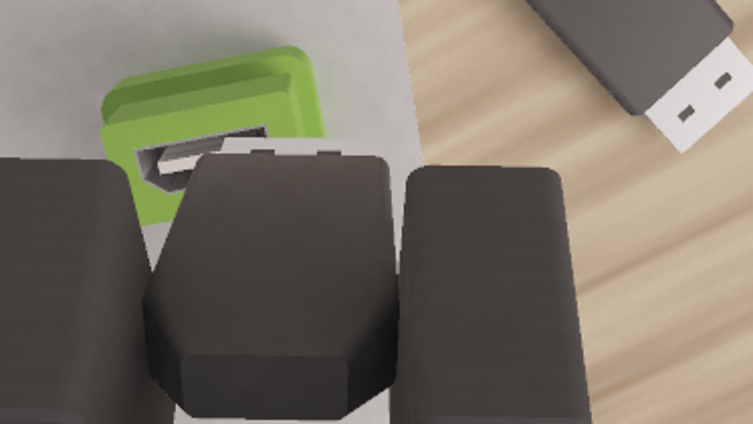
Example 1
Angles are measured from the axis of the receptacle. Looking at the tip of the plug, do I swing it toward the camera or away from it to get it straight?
Away

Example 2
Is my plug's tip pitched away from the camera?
No.

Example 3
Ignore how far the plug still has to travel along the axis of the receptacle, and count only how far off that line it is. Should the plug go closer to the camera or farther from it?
Farther

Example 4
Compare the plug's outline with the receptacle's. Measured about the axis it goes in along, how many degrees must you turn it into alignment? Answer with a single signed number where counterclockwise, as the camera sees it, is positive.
+11.6 degrees

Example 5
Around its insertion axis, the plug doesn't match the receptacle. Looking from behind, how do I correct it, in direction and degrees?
Counter-clockwise by 11.6°

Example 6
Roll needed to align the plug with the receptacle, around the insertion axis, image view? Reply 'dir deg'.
ccw 11.6

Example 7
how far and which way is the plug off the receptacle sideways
9 mm right

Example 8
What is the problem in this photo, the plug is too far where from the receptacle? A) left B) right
B

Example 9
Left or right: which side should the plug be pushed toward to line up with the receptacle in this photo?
left
